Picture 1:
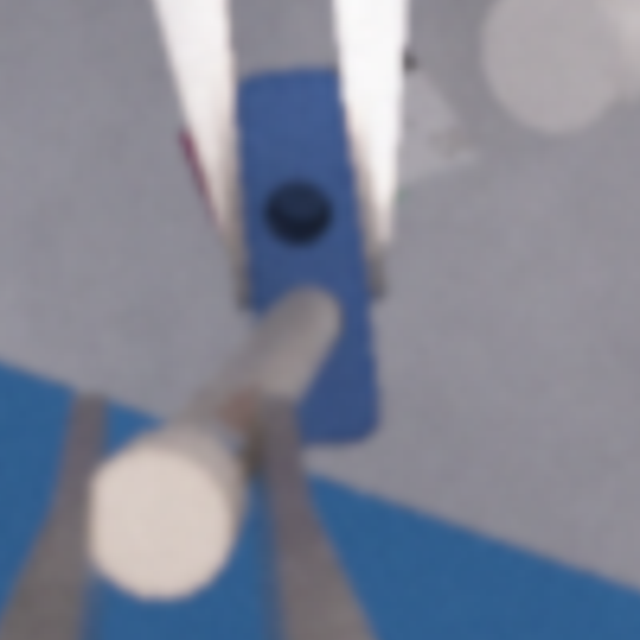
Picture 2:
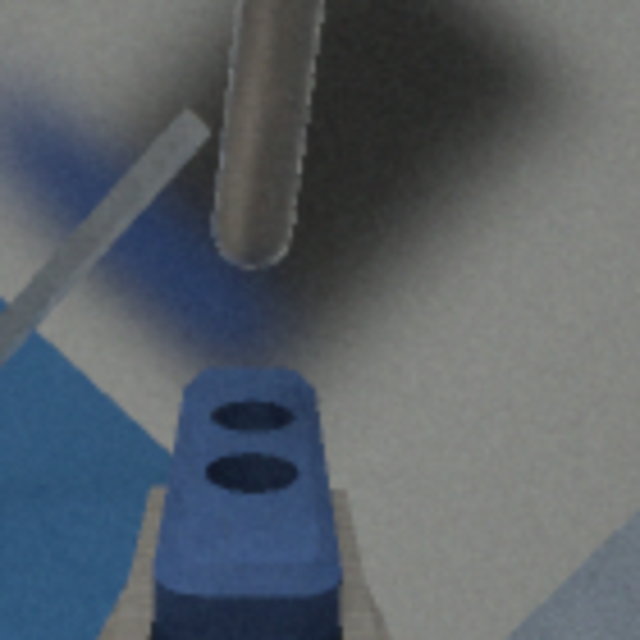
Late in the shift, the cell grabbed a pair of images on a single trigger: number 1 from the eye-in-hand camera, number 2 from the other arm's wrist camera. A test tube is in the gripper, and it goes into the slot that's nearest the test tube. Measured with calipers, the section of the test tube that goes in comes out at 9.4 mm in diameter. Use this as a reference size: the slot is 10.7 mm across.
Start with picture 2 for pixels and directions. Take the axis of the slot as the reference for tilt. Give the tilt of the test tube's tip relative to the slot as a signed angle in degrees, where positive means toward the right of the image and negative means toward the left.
-6°
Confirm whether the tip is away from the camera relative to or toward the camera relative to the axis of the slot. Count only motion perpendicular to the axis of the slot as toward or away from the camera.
Toward
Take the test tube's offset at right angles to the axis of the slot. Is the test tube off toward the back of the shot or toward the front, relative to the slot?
Toward the front
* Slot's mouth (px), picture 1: [309, 321]
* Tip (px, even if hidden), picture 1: [311, 315]
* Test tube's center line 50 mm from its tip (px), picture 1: [258, 386]
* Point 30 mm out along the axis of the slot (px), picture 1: [307, 356]
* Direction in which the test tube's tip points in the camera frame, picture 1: [0.24, -0.09, 0.97]
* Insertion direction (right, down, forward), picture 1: [0.13, -0.08, 0.99]
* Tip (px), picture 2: [247, 267]
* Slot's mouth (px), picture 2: [252, 415]
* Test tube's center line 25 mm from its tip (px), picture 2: [274, 47]
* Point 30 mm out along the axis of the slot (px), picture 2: [255, 180]
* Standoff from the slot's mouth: 20.5 mm
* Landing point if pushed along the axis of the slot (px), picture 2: [245, 428]
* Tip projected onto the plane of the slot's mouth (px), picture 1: [312, 294]
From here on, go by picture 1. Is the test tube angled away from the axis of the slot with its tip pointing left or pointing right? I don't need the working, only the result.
Right
